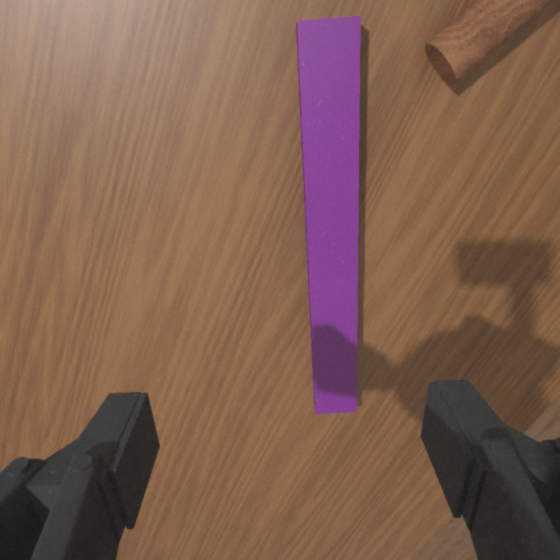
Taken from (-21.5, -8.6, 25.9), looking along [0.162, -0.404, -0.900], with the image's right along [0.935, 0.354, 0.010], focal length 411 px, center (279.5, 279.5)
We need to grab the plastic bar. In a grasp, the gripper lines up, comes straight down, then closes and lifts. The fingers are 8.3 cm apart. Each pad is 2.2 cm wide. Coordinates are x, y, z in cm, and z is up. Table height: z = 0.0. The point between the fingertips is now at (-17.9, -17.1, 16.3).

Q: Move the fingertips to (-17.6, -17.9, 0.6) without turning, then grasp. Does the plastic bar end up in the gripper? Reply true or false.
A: false

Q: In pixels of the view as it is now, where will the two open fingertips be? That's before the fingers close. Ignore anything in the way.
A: (218, 253) and (344, 248)

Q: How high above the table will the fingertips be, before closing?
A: 0.6 cm
